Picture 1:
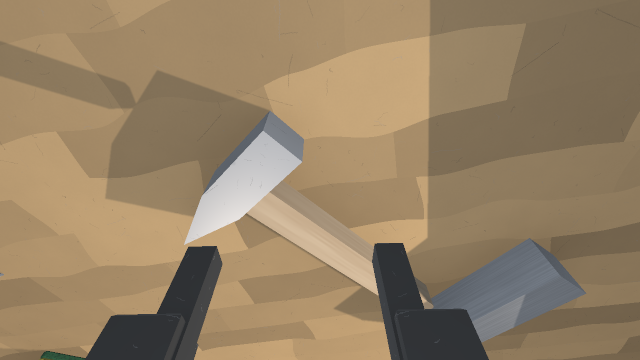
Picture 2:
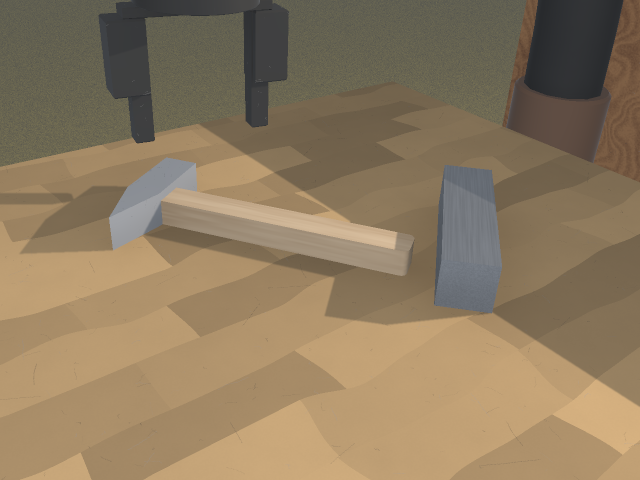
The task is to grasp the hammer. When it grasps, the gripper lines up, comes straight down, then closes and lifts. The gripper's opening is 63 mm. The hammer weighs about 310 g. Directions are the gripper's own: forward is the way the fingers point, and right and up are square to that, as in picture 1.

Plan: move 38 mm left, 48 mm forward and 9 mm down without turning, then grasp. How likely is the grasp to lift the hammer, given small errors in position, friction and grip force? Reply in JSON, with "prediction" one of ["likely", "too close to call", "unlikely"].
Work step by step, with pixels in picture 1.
Open fingertips: [180, 198] and [290, 196]
Their height above the table: 6 mm
Way in: a finger hits the hammer at [291, 214].
Answer: {"prediction": "unlikely"}
